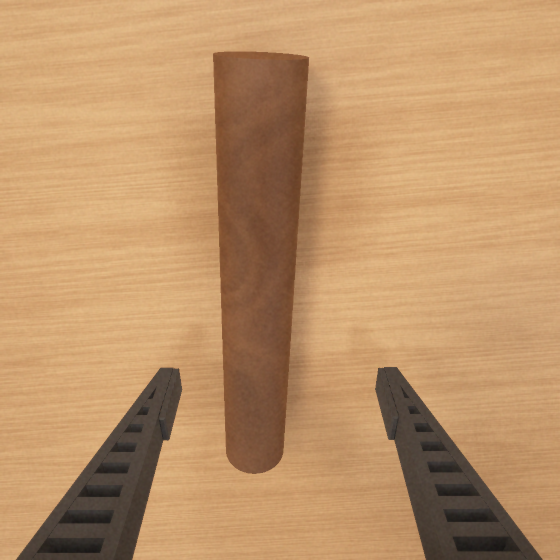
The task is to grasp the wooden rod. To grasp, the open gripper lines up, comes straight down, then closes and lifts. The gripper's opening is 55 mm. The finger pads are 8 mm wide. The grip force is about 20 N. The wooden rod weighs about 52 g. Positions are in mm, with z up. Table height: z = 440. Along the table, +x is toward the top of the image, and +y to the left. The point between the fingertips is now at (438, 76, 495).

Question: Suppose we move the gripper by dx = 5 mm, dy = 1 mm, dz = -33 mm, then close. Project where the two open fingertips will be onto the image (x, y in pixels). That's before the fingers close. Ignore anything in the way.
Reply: (195, 300) and (357, 300)

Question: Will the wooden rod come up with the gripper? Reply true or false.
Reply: false

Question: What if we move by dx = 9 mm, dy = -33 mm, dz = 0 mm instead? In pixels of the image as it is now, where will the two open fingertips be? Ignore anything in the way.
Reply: (298, 353) and (500, 352)

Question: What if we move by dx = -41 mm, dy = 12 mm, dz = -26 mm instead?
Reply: (174, 410) and (320, 410)
